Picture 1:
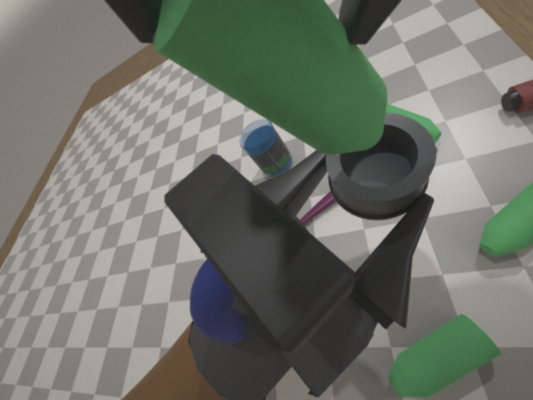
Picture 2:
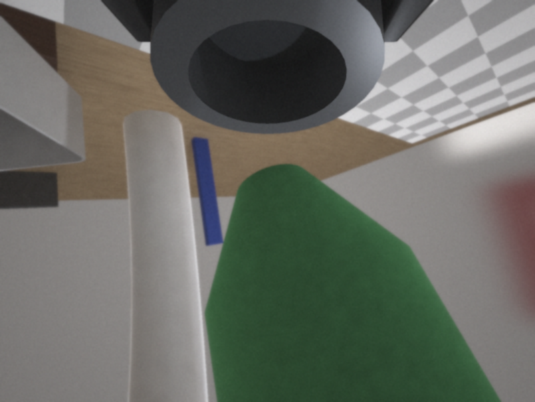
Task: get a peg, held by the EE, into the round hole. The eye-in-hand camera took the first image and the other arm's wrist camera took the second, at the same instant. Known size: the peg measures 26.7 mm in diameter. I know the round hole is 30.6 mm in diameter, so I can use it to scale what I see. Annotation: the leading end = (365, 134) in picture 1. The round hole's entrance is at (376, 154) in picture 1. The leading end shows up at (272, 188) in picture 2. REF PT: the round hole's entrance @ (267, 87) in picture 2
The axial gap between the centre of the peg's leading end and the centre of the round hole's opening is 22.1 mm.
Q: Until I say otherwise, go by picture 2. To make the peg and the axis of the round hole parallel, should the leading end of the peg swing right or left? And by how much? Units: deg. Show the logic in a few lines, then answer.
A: Leading end at (272, 188)
20 mm back along its center line: (318, 318)
If it were straight, that would be at (273, 318)
The difference has a component of 40.1 px right
At about 7.28 px/mm, that's 40.1 / 7.28 = 5.5 mm
Its tail end leans asin(5.5 / 20) = 16° that way, so its leading end points left
So: right, 16°
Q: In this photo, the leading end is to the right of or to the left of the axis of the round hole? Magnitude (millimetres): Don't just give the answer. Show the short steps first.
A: Leading end at (272, 188), round hole at (267, 87)
Gap along the axis ≈ 22.1 mm
Pushed straight in, it lands at (272, 66)
Its miss has a component of 5.1 px right
Scale that way ≈ 5.27 px/mm
Offset = 5.1 / 5.27 = 1.0 mm
So: right, 1.0 mm
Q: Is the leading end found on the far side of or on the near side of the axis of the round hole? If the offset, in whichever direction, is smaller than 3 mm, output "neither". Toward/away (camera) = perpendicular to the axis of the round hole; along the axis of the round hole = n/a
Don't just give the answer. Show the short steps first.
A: Picture 2: leading end at (272, 188), round hole at (267, 87)
Picture 1: leading end at (365, 134), round hole at (376, 154)
Let g be the gap along the axis, d the offset away from picture 2's camera, and s the offset to the right in picture 2
s ≈ 1.0 mm
In picture 2 it looks 14.8 mm out along the axis: 0.83 g + 0.56 d - 0.01 s = 14.8
In picture 1 it looks -4.1 mm across the axis (right is positive): 0.54 d - 0.84 s = -4.1
Solving: g = 21.9 mm, d = -6.0 mm
So: near side
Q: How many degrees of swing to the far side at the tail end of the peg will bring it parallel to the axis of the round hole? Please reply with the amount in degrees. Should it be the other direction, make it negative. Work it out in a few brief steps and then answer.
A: If it were straight, the peg would be seen about 78° from end-on
It's seen about 59° from end-on
Its tail end leans 78 - 59 = 19° to the near side, so its leading end points to the far side
So: +19
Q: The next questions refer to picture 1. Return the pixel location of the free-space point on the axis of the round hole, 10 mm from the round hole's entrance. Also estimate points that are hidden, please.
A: (377, 141)
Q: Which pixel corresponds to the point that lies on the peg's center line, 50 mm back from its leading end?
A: (261, 41)
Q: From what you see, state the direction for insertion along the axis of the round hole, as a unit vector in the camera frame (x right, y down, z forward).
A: [0.35, 0.34, 0.87]
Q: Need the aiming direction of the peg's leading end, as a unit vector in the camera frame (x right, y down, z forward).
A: [0.72, 0.22, 0.66]
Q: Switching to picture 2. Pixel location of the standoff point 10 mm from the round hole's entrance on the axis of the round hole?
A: (267, 134)
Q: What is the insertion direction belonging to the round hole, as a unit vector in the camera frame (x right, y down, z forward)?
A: [0.00, -0.99, 0.16]
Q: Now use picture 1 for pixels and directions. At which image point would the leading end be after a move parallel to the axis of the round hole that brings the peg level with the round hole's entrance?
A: (365, 163)
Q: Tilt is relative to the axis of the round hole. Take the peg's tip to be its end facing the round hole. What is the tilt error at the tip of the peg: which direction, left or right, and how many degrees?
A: Right, 24°
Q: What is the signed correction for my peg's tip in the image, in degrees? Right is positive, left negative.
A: -24°
